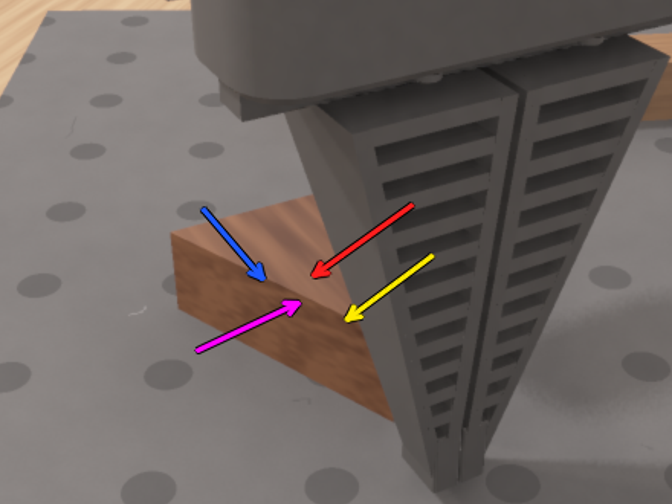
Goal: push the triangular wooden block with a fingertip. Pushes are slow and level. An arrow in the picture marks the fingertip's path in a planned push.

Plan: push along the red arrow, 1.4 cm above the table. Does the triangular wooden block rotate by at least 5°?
Yes
